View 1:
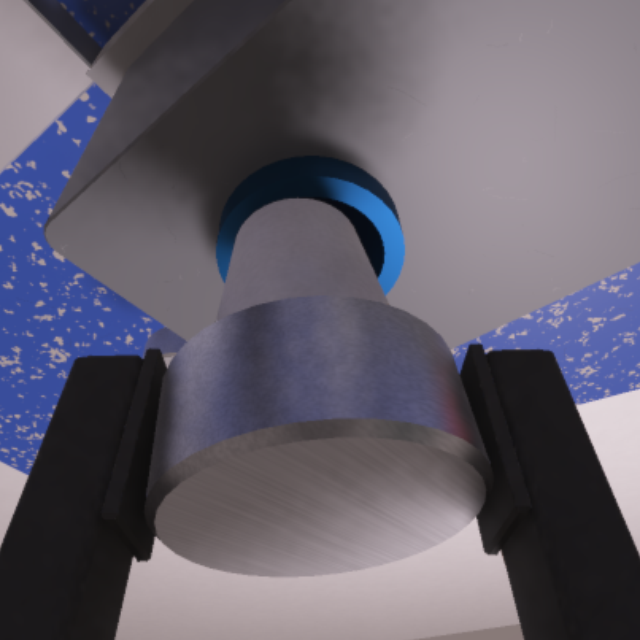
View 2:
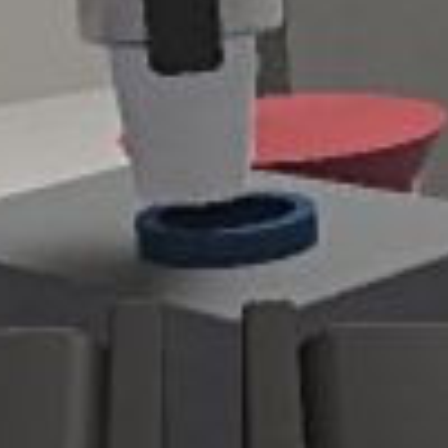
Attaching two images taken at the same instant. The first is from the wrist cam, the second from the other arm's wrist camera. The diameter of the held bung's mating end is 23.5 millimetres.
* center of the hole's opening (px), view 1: (311, 261)
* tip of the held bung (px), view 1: (297, 252)
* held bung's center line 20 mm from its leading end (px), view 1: (307, 354)
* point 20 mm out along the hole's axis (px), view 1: (316, 355)
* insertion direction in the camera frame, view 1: [-0.04, -0.75, 0.66]
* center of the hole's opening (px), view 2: (225, 211)
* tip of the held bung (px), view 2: (194, 193)
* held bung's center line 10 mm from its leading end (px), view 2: (189, 133)
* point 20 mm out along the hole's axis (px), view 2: (216, 92)
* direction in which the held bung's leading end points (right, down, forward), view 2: [0.08, 0.97, 0.24]
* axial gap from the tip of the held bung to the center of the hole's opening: 4.1 mm
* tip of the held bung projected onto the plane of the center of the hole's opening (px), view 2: (196, 217)
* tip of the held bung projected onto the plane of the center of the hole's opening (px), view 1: (296, 236)
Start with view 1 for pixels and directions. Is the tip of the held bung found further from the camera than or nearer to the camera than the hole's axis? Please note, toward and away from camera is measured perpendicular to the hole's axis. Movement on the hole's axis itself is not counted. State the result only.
nearer
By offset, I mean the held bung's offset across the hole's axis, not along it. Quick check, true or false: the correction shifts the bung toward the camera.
False
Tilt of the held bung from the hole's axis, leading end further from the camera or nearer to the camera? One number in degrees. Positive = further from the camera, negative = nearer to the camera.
0
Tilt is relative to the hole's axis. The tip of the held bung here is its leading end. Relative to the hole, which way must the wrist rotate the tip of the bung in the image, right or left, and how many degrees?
Right, 3 degrees
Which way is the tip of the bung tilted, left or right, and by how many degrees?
Left, 3 degrees
